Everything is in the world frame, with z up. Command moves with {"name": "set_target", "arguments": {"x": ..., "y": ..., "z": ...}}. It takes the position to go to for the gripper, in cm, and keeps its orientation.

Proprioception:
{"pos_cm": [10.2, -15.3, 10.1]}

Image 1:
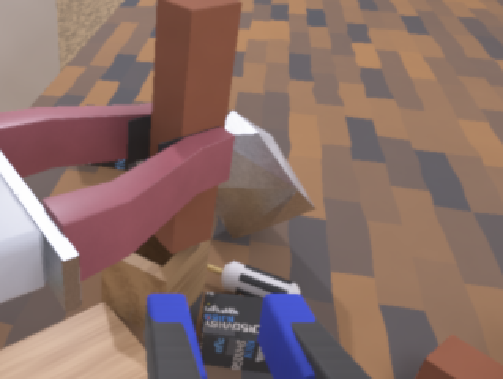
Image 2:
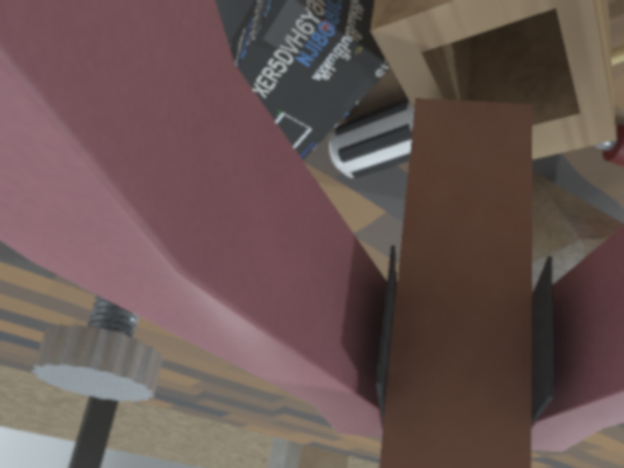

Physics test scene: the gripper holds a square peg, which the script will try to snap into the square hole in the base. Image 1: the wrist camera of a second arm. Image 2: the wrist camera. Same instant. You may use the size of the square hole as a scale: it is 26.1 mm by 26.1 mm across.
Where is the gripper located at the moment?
[10.2, -15.3, 10.1]
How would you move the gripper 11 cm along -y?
{"name": "set_target", "arguments": {"x": 10.2, "y": -26.3, "z": 10.1}}
